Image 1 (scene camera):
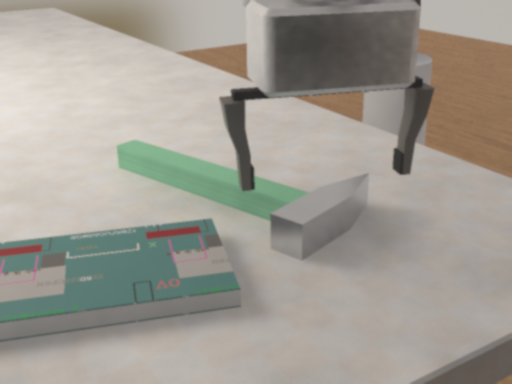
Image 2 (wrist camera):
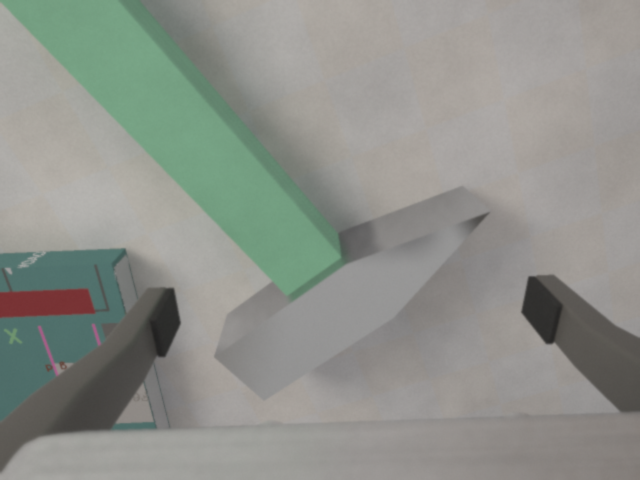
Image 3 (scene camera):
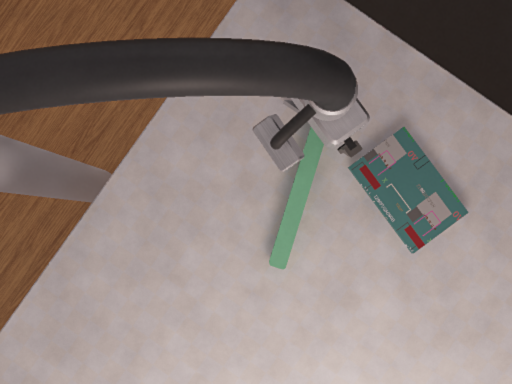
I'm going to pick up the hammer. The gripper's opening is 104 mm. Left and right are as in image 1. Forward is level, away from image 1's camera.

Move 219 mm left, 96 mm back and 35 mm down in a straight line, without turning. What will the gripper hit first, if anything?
The hammer
